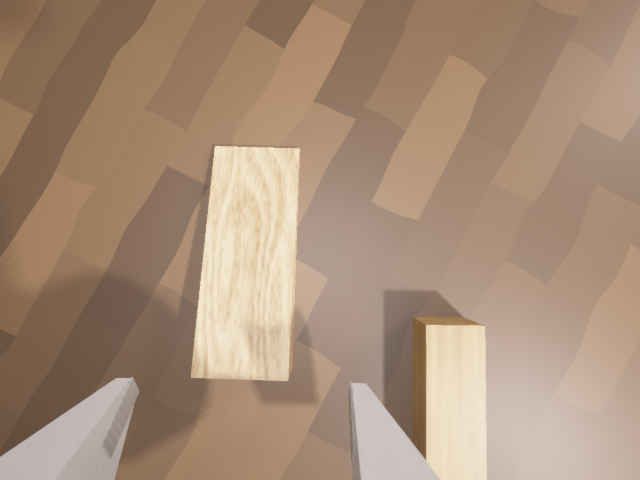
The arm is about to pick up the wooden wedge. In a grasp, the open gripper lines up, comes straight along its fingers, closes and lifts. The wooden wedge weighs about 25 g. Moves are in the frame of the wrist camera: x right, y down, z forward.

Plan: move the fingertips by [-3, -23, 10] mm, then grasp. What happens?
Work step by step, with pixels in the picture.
Open fingertips: [139, 311] and [337, 315]
Their height above the table: 26 mm
Way in: clear.
Between the pads: nothing. They close 8 mm to the side of it.
Answer: The fingers miss it, and close on air.
